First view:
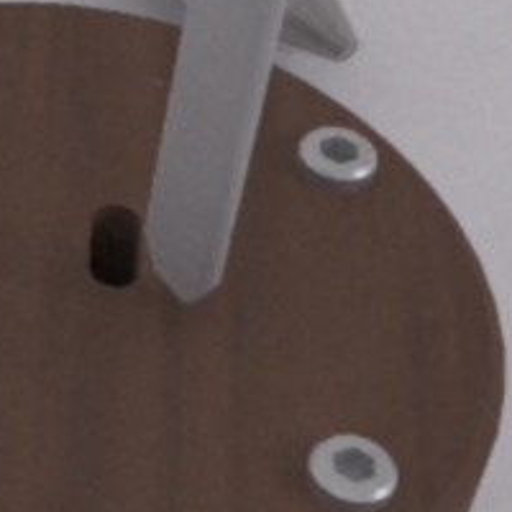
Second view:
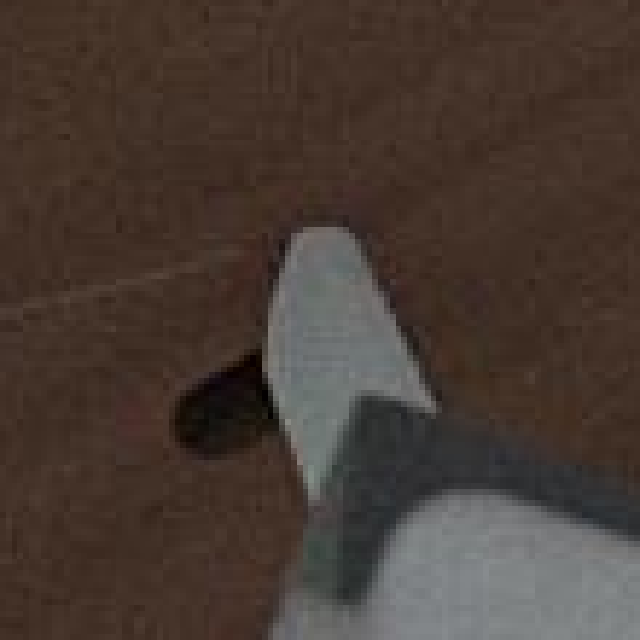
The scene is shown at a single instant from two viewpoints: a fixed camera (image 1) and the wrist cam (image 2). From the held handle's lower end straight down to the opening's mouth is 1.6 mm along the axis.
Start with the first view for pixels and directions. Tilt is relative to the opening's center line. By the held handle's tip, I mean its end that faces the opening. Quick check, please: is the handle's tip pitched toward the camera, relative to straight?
No
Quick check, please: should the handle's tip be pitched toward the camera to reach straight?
Yes
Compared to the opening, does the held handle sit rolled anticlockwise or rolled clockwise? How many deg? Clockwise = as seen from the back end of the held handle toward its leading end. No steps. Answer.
anticlockwise, 40°
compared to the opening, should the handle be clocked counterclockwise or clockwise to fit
clockwise
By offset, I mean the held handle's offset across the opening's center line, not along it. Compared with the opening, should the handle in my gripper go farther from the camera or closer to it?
It should go farther from the camera.
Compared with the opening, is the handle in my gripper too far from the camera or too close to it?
It's too close to the camera.
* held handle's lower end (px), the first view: (176, 281)
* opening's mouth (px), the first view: (115, 245)
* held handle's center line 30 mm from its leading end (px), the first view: (226, 44)
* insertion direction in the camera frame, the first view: [0.01, 0.72, 0.69]
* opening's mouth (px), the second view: (264, 391)
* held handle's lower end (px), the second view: (297, 275)
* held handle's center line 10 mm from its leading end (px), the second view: (331, 356)
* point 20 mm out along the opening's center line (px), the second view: (276, 601)
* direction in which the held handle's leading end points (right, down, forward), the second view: [-0.23, -0.20, 0.95]
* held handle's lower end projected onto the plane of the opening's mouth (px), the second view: (296, 262)
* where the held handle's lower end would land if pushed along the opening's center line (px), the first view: (173, 294)
